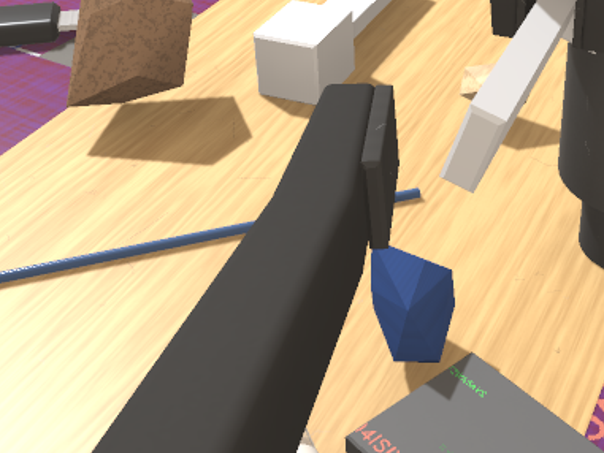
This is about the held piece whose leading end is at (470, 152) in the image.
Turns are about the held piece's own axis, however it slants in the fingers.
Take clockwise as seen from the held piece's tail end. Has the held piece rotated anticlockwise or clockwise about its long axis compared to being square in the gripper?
Anticlockwise
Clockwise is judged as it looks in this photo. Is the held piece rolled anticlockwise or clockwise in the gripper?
Clockwise
